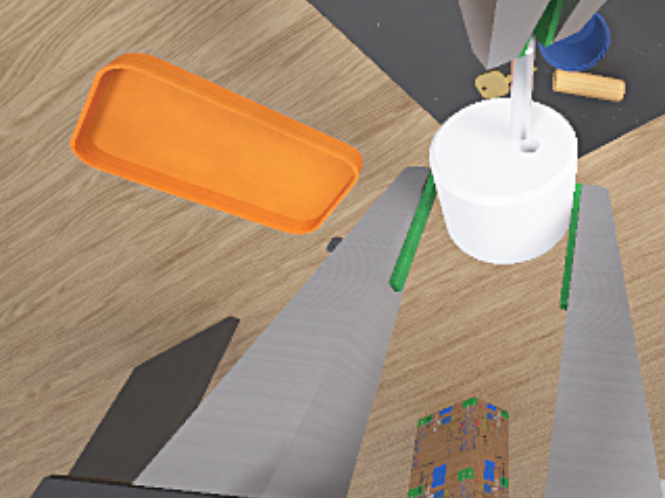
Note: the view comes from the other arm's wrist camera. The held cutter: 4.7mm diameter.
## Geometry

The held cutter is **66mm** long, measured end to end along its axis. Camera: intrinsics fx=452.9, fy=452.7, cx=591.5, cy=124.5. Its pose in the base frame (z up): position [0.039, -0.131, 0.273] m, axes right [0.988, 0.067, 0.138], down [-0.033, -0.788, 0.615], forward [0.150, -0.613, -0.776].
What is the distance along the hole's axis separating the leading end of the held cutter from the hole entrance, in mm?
1
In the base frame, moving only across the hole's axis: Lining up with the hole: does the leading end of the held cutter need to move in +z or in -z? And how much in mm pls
3 mm +z
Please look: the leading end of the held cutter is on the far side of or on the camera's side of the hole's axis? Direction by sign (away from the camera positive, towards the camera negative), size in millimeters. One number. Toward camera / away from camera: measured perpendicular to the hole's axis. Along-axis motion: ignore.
3
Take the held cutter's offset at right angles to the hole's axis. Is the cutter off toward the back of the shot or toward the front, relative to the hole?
Toward the back
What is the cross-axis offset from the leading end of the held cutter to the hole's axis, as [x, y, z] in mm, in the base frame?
[2.1, -0.3, 3.2]
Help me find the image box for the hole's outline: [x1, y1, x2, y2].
[517, 137, 539, 153]
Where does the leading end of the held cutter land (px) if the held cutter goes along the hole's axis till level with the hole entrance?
(519, 136)
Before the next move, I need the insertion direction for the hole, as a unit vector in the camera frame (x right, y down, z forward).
[-0.07, 0.72, 0.70]
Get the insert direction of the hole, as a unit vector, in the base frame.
[0.01, -0.99, -0.11]
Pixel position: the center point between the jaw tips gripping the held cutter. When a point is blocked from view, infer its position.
(528, 44)
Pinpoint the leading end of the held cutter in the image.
(519, 134)
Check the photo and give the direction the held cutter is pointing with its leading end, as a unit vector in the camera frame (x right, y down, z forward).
[-0.15, 0.64, 0.76]
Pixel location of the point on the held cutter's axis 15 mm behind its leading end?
(521, 93)
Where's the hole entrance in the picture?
(528, 145)
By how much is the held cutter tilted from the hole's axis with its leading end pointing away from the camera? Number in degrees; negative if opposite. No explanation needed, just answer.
6
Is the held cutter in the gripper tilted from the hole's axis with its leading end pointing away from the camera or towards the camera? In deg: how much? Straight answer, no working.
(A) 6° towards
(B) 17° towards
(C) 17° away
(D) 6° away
D
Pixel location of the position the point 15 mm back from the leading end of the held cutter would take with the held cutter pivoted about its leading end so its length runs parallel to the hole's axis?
(517, 89)
